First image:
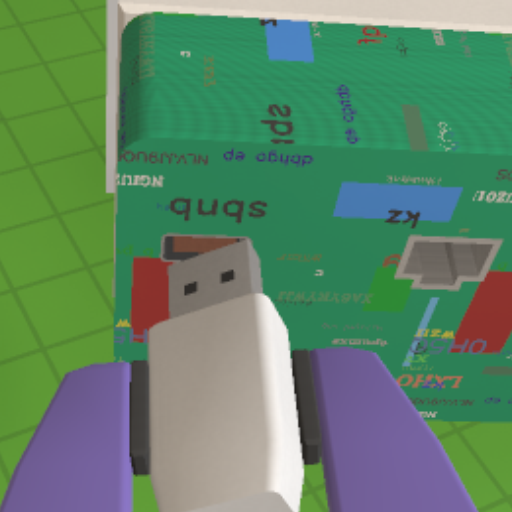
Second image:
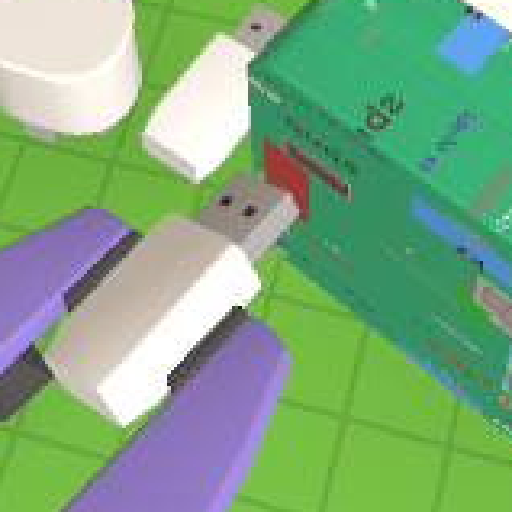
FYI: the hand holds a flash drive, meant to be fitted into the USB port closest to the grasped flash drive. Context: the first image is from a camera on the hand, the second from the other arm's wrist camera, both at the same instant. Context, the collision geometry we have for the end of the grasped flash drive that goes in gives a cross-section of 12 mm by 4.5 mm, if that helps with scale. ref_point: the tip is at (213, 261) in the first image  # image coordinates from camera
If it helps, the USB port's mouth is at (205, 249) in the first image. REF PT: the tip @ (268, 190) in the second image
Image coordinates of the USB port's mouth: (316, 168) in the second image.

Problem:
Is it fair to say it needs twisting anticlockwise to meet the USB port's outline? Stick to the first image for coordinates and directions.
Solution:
No
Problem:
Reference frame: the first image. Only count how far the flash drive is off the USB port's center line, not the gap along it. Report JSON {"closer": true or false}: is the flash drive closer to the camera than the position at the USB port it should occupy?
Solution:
{"closer": true}
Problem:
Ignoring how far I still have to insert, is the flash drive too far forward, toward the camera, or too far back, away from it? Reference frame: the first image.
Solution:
It's too far forward.
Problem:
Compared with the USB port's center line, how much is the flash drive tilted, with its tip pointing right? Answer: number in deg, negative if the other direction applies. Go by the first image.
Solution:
-1
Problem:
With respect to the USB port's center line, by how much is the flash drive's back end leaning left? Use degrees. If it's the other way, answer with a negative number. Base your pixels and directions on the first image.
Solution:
-1
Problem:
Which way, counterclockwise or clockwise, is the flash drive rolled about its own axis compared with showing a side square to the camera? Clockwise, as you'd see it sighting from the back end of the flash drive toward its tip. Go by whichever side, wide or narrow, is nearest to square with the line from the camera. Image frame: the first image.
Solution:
counterclockwise
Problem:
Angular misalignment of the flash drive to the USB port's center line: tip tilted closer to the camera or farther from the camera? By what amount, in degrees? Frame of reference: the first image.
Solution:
1° farther
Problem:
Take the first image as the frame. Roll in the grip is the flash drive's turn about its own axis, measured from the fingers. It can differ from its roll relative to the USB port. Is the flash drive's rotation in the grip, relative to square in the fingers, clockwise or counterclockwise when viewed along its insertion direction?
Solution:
Counterclockwise
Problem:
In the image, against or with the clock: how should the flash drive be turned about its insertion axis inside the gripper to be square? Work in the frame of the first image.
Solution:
with the clock
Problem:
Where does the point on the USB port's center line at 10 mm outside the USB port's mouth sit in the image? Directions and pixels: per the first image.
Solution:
(207, 299)
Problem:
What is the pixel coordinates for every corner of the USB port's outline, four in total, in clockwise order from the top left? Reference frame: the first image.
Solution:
(164, 235), (249, 238), (245, 262), (162, 259)
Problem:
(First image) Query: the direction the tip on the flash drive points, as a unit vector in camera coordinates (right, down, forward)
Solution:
[-0.04, -0.82, 0.57]
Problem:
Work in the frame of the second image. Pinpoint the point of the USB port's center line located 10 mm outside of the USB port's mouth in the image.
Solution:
(274, 212)
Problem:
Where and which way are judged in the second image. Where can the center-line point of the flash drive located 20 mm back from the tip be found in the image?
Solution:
(179, 286)
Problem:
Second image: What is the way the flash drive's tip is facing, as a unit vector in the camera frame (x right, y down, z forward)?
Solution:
[0.67, -0.62, 0.41]
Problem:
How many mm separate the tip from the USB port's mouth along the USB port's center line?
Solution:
11.0 mm
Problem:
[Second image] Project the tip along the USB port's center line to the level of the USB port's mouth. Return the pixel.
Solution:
(315, 139)
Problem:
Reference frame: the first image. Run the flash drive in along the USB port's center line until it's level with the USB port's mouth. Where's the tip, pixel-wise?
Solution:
(210, 204)
